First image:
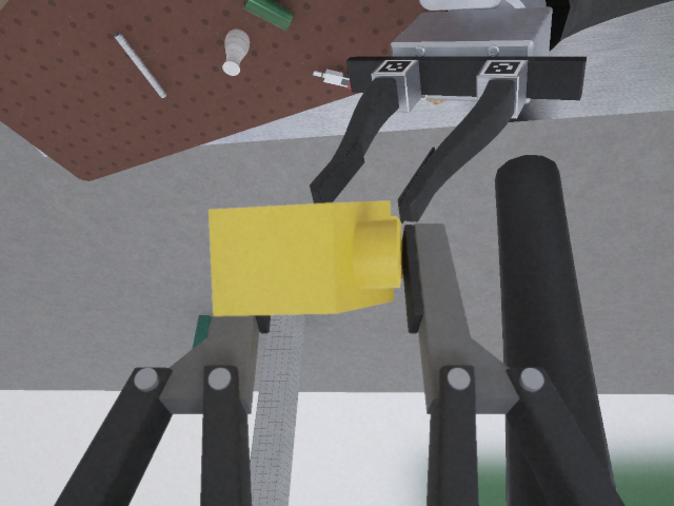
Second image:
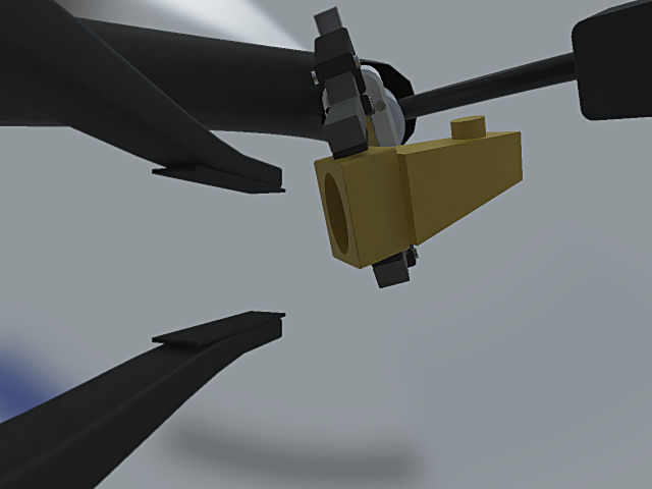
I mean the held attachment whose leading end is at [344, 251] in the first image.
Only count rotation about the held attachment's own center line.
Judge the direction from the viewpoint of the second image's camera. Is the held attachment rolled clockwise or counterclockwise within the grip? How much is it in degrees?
clockwise, 2°
